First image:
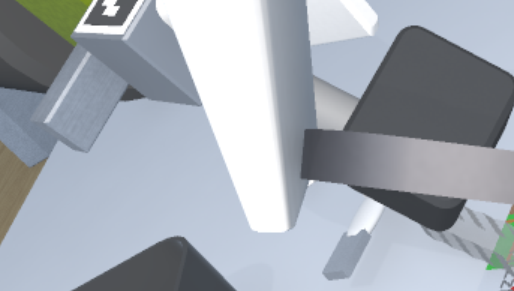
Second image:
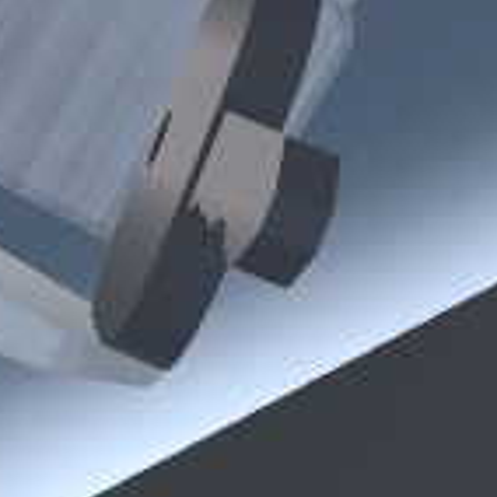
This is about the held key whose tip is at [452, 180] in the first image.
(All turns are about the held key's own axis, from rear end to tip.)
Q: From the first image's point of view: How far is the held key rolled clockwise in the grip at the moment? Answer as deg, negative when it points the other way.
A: 4

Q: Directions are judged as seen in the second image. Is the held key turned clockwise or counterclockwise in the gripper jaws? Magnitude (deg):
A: counterclockwise, 4 degrees

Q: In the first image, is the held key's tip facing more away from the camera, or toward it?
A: away
